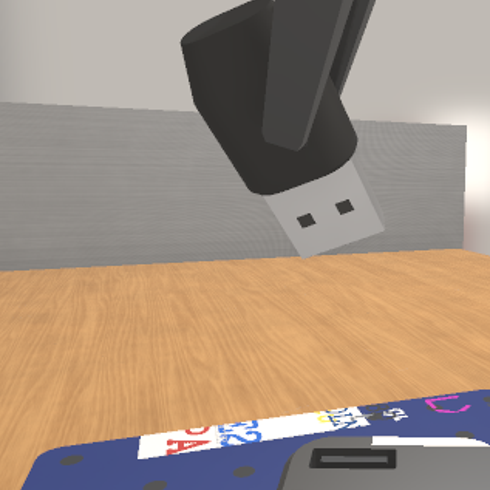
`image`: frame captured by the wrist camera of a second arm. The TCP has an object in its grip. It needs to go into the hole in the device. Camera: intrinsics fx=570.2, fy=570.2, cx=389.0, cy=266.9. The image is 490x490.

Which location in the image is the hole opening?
(353, 458)
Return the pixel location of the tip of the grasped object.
(343, 236)
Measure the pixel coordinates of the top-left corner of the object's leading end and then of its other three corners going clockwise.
(303, 240), (383, 212), (385, 232), (302, 260)
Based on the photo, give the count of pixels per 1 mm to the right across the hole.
7.0
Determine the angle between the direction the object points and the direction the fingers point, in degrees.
45 degrees
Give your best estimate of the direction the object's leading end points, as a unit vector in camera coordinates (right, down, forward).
[0.35, 0.70, 0.62]
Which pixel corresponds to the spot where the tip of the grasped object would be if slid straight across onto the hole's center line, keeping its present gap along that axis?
(349, 244)
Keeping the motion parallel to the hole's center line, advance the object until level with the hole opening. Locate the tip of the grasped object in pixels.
(347, 439)
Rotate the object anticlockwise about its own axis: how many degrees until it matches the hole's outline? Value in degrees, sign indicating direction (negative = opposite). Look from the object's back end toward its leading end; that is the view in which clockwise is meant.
-1
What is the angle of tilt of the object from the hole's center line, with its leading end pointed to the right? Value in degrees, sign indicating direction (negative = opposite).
22
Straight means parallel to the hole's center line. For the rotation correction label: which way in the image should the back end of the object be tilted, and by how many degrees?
Right, 22°
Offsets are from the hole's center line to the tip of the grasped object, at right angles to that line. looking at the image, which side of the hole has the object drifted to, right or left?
left
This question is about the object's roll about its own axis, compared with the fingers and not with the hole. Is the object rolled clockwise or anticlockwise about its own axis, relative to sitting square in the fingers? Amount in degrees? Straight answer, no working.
Clockwise, 5 degrees
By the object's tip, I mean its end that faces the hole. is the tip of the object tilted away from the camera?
yes
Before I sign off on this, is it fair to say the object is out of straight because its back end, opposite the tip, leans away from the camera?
No
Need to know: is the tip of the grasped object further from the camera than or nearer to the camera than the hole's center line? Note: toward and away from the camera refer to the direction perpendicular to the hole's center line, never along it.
Further
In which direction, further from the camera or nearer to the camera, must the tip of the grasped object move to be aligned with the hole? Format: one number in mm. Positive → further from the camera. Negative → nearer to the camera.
-5
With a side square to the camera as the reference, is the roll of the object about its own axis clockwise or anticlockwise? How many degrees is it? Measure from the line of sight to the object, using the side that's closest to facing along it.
Clockwise, 16 degrees
